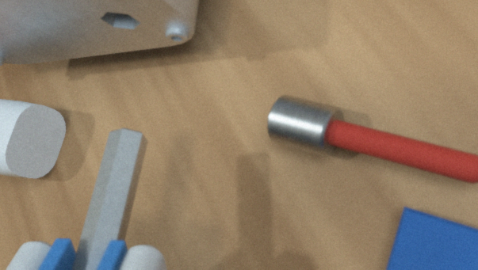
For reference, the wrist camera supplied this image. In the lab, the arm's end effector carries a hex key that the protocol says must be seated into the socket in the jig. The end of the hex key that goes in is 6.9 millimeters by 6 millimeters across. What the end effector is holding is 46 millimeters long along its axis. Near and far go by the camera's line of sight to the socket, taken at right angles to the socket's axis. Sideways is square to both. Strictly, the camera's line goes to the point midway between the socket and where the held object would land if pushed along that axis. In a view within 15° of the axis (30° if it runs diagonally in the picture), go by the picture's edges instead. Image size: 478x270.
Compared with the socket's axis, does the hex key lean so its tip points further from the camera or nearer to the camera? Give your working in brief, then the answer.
If it were straight, the hex key would be seen about 77° from end-on
It's seen about 69° from end-on
Its rear end leans 77 - 69 = 8° nearer to the camera, so its tip points further from the camera
Final answer: Further
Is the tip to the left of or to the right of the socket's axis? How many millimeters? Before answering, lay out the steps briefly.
Tip at [129, 134], socket at [120, 20]
Gap along the axis ≈ 23.2 mm
Pushed straight in, it lands at [149, 21]
Its miss has a component of 28.2 px to the right
Scale that way ≈ 5.39 px/mm
Offset = 28.2 / 5.39 = 5.2 mm
Final answer: 5.2 mm right
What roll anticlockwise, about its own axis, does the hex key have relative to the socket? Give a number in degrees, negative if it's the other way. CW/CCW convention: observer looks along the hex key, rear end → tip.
-19
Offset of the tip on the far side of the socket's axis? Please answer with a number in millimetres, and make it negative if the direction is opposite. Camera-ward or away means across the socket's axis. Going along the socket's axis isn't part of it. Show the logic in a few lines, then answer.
Tip at [129, 134], socket at [120, 20]
Gap along the axis ≈ 23.2 mm
Pushed straight in, it lands at [149, 21]
Its miss has a component of 5.1 px nearer to the camera
Scale that way ≈ 2.1 px/mm
Offset = 5.1 / 2.1 = 2.4 mm
Final answer: -2.4
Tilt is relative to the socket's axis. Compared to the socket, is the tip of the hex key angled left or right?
Right.
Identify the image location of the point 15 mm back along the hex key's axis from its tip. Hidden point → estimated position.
[108, 215]
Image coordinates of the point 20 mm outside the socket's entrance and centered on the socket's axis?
[101, 117]
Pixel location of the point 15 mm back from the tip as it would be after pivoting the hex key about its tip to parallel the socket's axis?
[115, 218]
